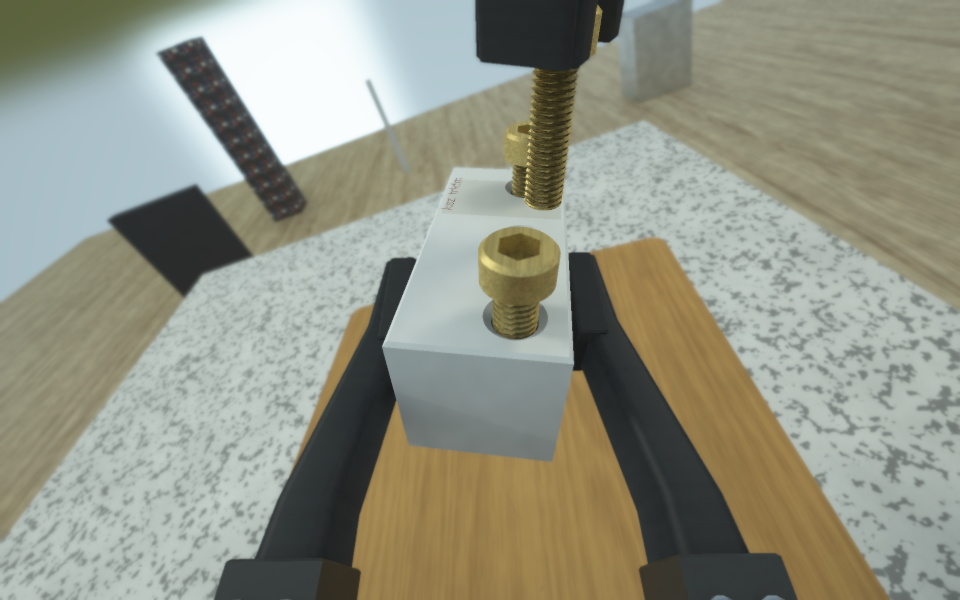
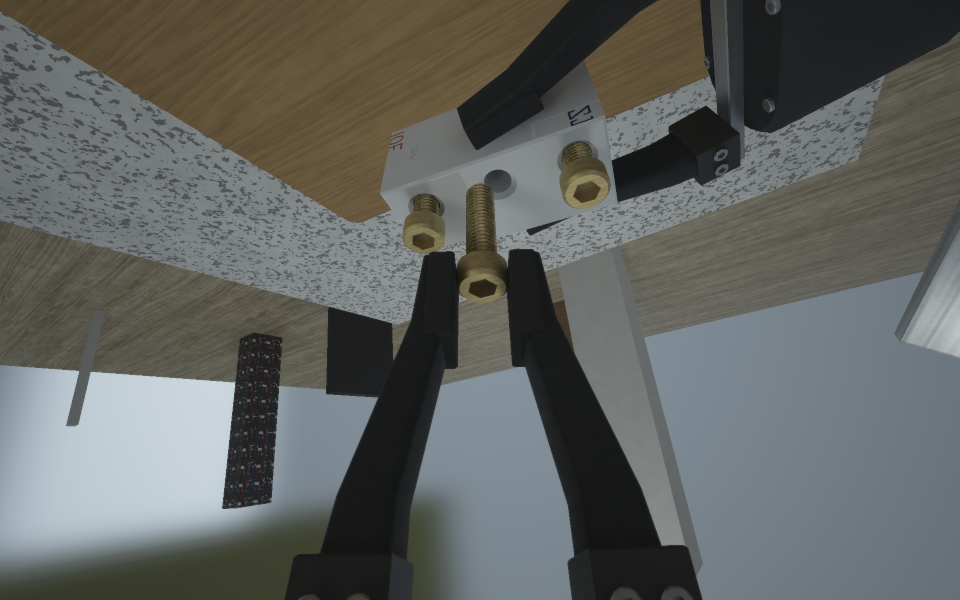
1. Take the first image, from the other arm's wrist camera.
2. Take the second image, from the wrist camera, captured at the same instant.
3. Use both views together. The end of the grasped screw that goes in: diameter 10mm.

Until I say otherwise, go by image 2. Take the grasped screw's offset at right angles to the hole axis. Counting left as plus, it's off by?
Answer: 6.7 mm
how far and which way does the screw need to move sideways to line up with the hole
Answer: 6.7 mm right
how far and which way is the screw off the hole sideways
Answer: 6.7 mm left
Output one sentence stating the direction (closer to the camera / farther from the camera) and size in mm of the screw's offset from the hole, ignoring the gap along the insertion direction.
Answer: The screw is 2.8 mm closer to the camera.
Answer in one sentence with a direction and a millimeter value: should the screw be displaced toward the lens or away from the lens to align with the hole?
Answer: It should be displaced 2.8 mm away from the lens.
